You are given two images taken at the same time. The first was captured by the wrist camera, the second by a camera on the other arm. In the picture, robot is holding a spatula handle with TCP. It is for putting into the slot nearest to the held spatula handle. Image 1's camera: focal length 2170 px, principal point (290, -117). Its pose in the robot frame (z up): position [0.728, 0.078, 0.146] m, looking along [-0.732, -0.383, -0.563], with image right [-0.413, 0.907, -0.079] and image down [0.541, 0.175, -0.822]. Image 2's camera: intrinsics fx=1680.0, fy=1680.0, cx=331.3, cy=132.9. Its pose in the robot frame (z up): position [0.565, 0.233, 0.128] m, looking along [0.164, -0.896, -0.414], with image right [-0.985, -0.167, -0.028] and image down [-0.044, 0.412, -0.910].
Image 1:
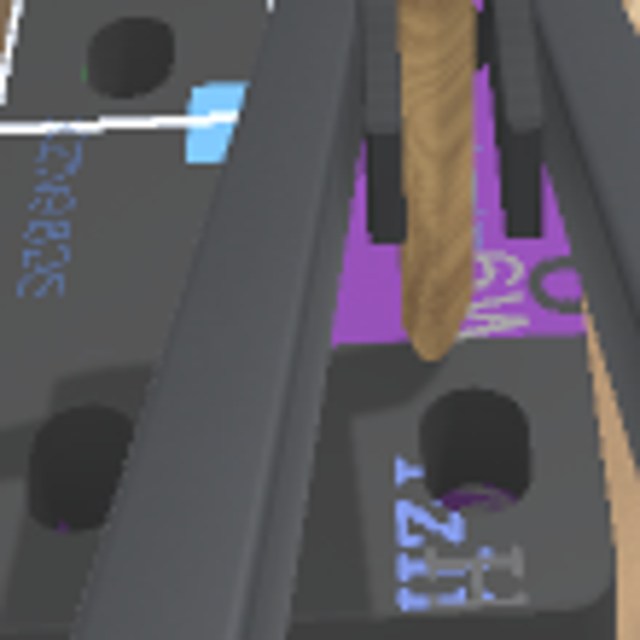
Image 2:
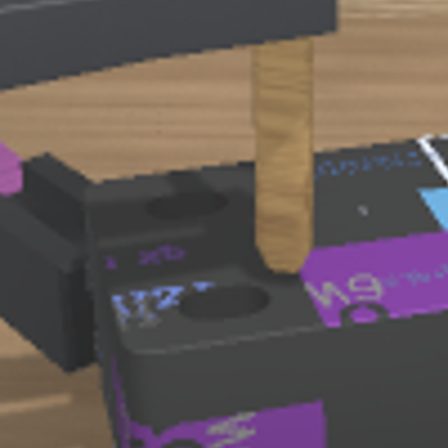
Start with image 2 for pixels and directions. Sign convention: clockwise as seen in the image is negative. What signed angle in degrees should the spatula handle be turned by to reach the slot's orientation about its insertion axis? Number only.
30
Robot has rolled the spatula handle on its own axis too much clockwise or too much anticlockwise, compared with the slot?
clockwise
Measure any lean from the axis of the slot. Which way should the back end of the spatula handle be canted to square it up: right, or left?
It should be canted left.
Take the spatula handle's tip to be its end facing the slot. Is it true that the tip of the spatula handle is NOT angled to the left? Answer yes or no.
no
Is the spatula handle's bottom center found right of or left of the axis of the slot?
right
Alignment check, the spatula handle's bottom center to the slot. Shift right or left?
left
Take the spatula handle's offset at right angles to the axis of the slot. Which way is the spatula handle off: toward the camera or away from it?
Away from the camera, 4.1 mm.
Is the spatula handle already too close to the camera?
No
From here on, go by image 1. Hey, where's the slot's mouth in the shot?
(475, 449)
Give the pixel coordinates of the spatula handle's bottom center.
(438, 340)
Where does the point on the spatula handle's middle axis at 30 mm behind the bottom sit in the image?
(435, 54)
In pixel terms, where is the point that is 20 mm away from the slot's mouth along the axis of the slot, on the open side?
(467, 271)
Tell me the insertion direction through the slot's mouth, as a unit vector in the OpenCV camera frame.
[0.08, 0.82, 0.56]
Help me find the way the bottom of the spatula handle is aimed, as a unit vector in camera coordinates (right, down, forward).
[0.04, 0.84, 0.54]
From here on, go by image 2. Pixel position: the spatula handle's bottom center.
(284, 266)
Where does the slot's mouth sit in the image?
(224, 302)
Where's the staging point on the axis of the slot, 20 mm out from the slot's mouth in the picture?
(216, 175)
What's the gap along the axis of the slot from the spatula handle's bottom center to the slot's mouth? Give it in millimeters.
3.0 mm
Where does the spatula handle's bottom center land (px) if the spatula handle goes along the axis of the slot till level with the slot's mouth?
(284, 284)
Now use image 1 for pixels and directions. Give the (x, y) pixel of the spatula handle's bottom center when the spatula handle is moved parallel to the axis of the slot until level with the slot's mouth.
(439, 364)
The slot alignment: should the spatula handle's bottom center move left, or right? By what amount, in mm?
right, 2.6 mm
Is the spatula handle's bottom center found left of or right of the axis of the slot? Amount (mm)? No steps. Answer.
left, 2.6 mm
